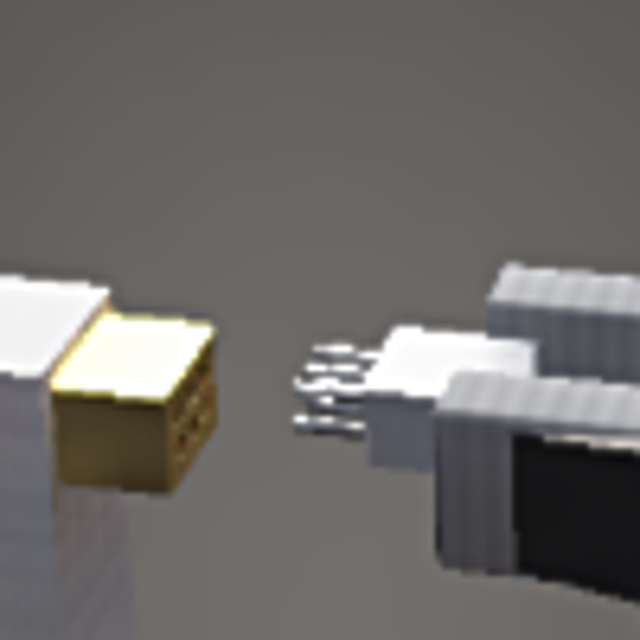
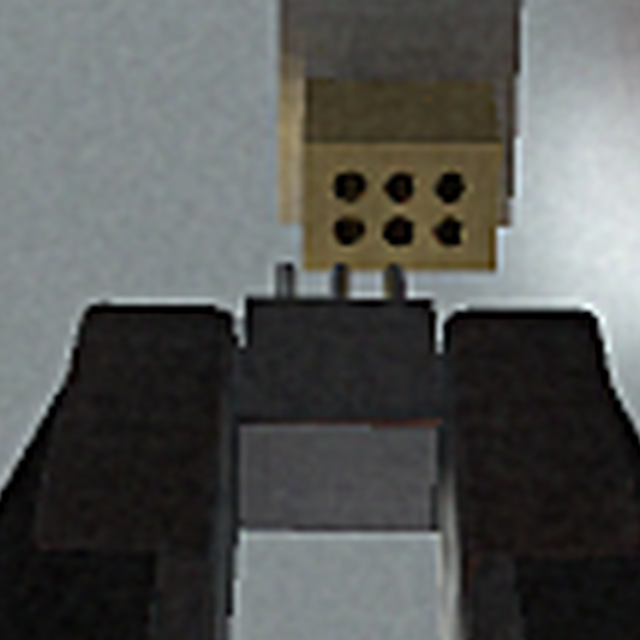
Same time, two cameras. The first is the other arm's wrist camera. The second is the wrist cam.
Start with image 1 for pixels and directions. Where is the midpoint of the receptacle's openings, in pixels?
[192, 410]
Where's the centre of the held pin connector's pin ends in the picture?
[307, 388]
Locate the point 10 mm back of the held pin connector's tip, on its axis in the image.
[413, 399]
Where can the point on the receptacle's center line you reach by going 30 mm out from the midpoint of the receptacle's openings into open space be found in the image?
[512, 446]
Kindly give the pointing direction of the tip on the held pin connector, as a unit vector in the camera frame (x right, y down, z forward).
[-0.95, -0.05, 0.32]
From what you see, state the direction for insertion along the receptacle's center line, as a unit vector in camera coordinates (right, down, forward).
[-0.95, -0.05, 0.32]
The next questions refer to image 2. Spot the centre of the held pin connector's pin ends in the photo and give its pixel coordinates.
[339, 295]
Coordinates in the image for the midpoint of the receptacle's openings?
[400, 209]
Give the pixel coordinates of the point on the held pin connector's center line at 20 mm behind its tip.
[337, 470]
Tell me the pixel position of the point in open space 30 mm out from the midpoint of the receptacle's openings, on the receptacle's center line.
[412, 453]
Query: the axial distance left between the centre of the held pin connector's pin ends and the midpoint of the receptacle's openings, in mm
10 mm
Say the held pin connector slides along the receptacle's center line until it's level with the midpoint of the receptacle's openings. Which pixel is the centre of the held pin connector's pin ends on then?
[340, 224]
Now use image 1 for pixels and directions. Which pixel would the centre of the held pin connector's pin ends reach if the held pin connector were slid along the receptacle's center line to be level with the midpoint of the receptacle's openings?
[205, 377]
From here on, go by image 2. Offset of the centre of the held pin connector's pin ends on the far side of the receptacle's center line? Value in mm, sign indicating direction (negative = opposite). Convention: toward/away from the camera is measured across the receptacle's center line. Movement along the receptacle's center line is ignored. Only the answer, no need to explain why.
1
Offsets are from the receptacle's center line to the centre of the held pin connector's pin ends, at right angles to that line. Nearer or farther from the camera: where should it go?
nearer
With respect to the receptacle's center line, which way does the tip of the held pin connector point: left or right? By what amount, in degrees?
0 deg
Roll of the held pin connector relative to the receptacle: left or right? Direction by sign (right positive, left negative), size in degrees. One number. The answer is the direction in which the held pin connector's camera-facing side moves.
0
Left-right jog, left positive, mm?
-4 mm
